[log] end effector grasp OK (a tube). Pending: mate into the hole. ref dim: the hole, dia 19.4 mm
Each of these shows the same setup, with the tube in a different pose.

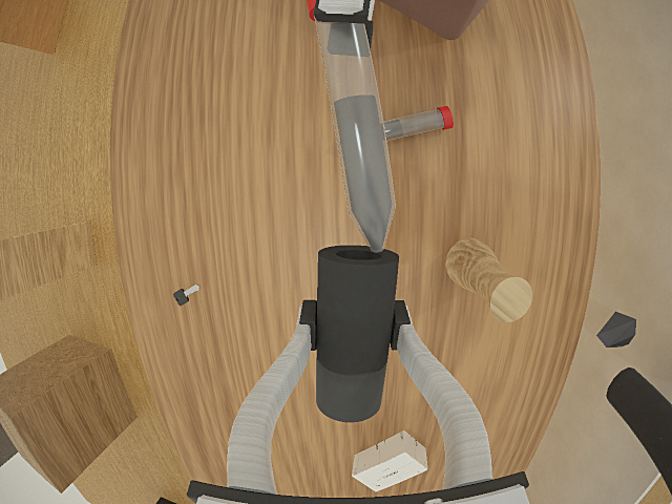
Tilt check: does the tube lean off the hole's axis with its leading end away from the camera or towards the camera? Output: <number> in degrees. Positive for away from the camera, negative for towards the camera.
4
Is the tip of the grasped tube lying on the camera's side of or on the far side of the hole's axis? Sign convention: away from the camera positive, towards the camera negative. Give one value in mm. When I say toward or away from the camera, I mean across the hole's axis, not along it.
-6
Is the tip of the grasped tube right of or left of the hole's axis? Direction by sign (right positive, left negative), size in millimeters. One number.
8
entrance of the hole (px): (358, 253)
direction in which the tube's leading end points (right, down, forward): [0.16, 0.95, 0.28]
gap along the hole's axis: 3 mm

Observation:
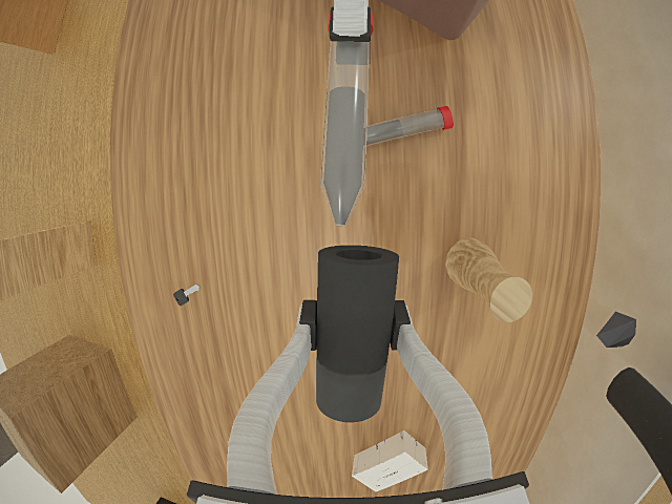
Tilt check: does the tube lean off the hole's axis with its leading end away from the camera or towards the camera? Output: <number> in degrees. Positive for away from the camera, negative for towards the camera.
-11
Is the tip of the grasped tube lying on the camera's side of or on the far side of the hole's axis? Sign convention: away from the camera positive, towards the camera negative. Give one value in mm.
-1
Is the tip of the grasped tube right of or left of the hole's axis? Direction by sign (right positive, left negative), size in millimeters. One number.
-8
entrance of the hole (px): (358, 253)
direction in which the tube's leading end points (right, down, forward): [-0.05, 1.00, 0.04]
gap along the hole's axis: 12 mm

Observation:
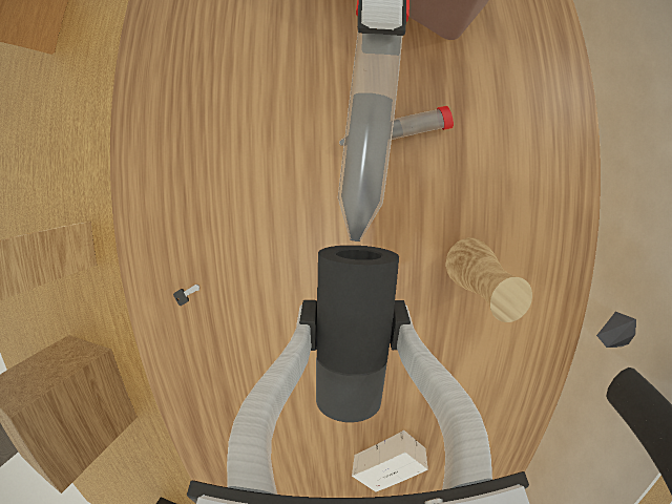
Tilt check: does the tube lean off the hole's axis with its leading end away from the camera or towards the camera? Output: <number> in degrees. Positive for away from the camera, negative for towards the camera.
2
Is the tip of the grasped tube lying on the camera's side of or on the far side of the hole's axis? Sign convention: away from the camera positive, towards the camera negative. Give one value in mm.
0
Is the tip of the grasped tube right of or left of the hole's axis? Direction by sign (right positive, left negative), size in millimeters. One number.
-2
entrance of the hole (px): (358, 253)
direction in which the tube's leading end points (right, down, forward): [-0.12, 0.95, 0.28]
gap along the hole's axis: 6 mm

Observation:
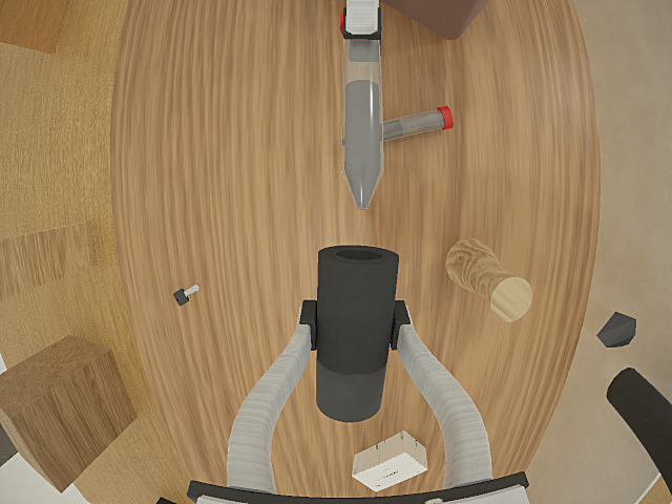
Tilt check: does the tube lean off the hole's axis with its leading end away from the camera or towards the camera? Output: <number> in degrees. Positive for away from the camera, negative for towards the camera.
-13
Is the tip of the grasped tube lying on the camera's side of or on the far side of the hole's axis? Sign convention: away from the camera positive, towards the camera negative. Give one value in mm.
7
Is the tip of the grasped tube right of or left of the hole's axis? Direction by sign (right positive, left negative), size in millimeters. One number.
0
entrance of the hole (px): (358, 253)
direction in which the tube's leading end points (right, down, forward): [-0.02, 1.00, 0.01]
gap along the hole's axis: 18 mm

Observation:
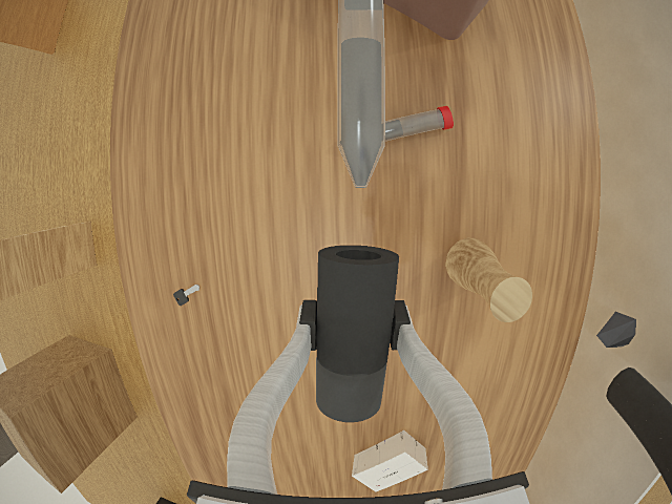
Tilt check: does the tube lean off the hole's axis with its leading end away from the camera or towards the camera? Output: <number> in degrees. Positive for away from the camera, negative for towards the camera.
4
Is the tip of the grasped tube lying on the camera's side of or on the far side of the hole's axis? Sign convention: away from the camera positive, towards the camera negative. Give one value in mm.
-3
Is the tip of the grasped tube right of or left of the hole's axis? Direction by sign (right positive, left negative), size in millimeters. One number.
-1
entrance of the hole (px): (358, 253)
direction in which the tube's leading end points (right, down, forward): [0.00, 0.95, 0.31]
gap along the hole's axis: 28 mm

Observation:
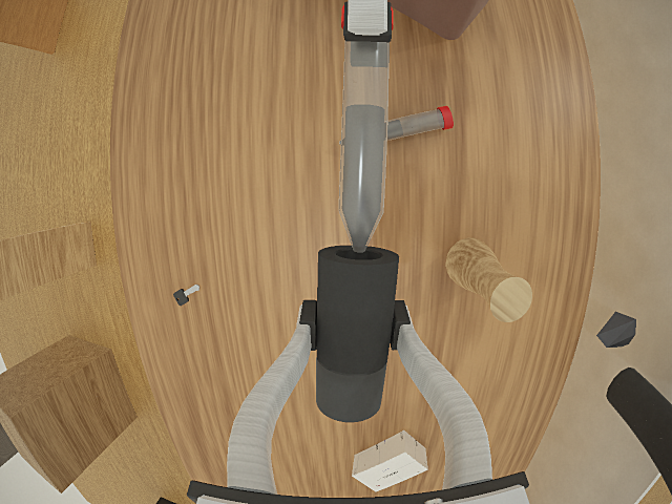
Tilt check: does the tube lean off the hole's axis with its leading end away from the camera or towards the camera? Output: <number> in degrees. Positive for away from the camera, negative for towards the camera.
0
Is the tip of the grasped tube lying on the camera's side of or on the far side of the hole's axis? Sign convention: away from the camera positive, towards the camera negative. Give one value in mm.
0
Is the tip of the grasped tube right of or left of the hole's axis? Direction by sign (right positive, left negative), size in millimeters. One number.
0
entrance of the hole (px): (358, 253)
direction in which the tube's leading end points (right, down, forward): [-0.04, 0.97, 0.23]
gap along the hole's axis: 1 mm

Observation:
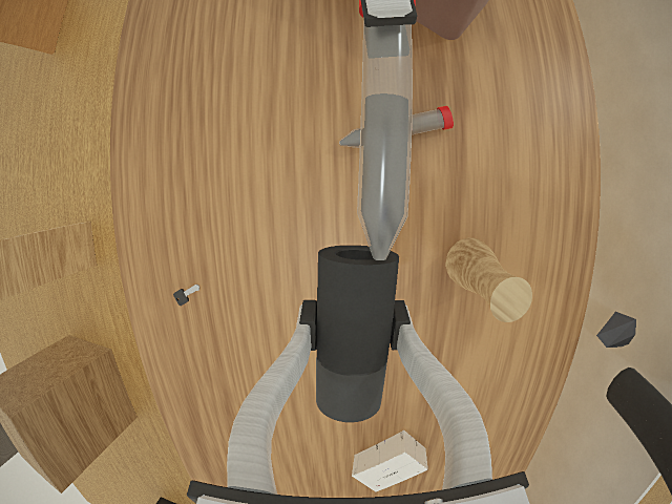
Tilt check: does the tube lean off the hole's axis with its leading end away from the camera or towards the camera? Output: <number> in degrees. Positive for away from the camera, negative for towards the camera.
-1
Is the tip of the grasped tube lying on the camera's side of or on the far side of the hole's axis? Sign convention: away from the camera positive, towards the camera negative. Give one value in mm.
-14
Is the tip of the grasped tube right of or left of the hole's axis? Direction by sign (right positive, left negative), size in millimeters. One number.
8
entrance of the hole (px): (358, 253)
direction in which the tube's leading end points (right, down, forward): [-0.04, 0.98, 0.21]
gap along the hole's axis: 2 mm

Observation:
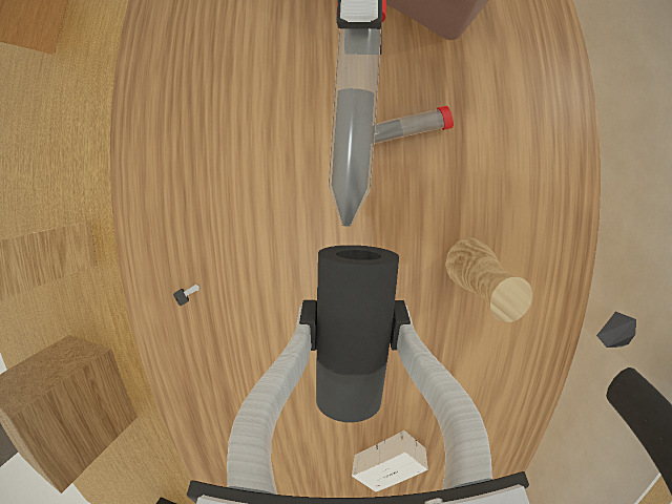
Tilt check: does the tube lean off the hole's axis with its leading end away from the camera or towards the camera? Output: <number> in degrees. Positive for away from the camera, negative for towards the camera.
3
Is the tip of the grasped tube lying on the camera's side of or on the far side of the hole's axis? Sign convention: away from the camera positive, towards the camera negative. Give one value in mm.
10
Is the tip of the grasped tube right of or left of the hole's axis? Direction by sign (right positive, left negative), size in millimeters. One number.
-6
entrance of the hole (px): (358, 253)
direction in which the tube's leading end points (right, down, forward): [-0.07, 0.96, 0.28]
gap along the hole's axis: 10 mm
